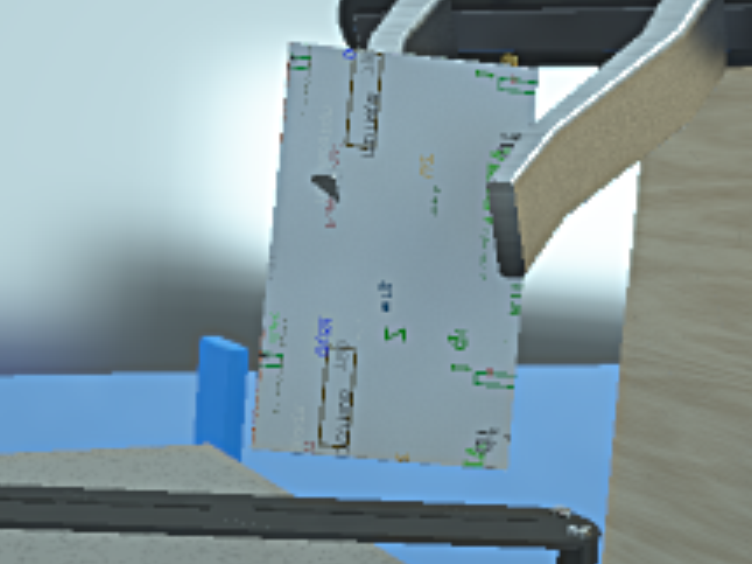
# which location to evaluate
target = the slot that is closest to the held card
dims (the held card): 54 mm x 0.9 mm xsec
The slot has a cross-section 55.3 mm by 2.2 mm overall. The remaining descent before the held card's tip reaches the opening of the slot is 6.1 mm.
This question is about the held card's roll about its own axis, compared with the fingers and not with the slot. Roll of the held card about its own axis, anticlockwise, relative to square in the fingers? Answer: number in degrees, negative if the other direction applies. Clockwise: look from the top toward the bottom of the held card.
29
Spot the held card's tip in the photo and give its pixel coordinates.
x=380, y=459
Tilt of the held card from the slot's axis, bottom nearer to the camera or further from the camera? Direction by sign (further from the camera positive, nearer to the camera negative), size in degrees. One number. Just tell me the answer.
-9
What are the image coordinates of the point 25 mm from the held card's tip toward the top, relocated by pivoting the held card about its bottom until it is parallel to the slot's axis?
x=389, y=341
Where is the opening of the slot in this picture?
x=396, y=514
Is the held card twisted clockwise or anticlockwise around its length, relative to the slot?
clockwise
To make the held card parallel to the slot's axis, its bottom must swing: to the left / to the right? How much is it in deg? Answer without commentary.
0 degrees
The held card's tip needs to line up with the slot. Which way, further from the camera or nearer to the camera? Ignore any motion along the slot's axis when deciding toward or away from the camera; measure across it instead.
nearer
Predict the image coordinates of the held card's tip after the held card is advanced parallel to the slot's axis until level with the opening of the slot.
x=377, y=488
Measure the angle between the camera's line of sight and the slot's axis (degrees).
74
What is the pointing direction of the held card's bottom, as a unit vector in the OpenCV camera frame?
[-0.09, 0.99, -0.09]
